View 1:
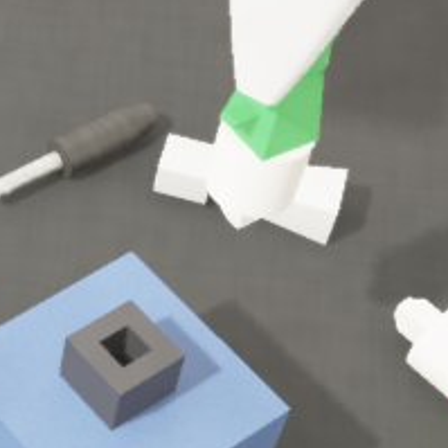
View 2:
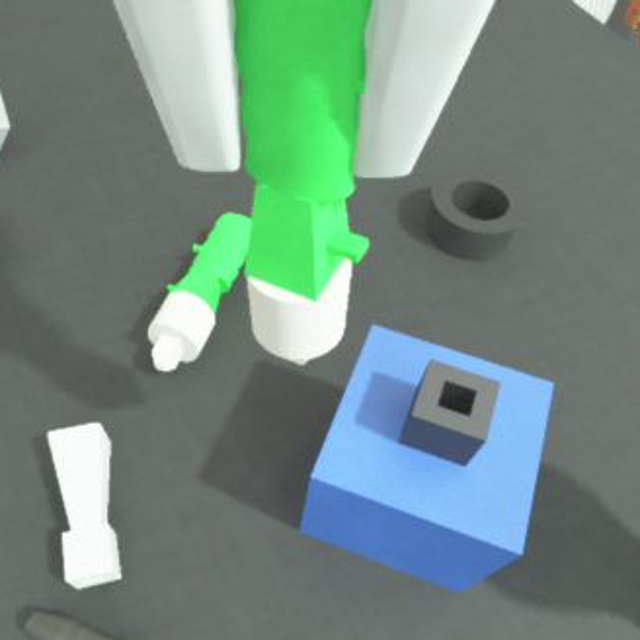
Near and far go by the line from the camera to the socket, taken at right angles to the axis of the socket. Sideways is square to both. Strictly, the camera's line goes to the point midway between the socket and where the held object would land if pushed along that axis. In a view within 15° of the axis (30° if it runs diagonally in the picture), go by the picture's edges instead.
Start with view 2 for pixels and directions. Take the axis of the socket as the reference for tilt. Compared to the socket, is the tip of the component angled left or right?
Right.

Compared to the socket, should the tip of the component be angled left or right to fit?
Left.

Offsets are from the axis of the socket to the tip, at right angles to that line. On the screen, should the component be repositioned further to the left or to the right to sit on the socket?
It should be repositioned further to the right.

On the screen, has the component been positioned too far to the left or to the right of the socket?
It has been positioned too far to the left.

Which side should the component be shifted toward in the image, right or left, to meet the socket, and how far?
Right, 30.1 mm

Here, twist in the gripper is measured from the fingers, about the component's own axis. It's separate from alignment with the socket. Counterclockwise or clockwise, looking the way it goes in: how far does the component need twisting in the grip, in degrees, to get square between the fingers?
counterclockwise, 26 degrees

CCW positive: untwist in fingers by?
+26°

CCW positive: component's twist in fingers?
-26°

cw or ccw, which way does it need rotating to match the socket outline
ccw

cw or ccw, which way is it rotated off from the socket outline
cw
